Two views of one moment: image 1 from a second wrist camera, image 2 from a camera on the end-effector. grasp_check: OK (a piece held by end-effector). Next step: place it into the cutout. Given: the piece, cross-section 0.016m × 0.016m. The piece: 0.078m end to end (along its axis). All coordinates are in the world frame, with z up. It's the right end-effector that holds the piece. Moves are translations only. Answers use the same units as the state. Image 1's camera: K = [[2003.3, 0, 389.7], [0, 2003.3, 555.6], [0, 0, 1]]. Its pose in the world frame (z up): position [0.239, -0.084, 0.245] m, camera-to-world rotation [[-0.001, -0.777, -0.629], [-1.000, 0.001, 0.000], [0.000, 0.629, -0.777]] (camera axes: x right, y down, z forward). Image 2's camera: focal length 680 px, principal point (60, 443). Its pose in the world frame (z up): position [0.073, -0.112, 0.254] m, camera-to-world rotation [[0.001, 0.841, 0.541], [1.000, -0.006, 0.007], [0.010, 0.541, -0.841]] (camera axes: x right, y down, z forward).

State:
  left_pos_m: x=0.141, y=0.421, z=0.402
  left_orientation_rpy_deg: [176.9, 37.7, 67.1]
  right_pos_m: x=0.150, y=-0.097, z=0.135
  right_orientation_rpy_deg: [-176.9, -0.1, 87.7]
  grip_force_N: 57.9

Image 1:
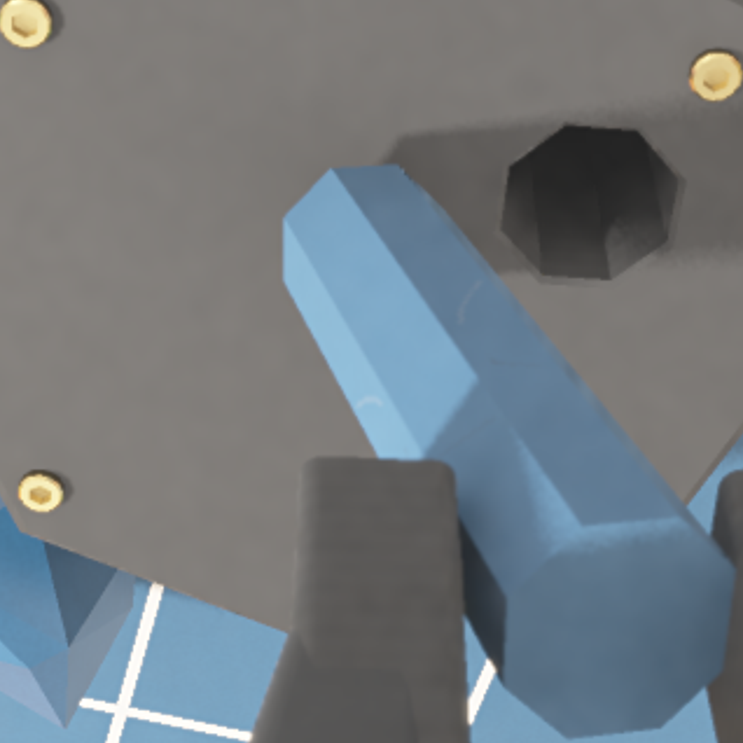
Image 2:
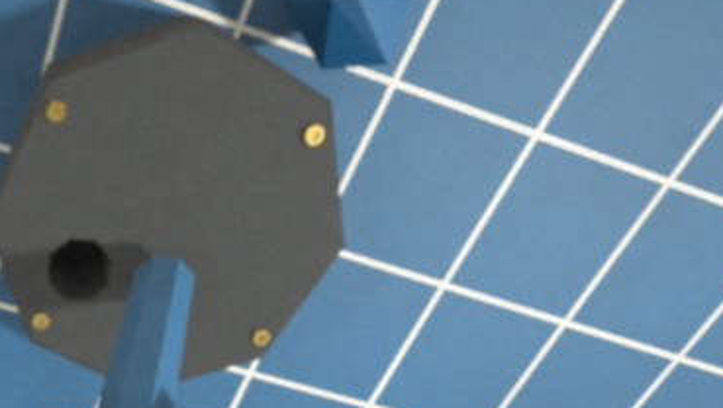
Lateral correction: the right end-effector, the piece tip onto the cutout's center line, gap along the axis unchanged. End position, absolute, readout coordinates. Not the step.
x=0.149, y=-0.120, z=0.135
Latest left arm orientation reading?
[176.9, 37.7, 67.1]
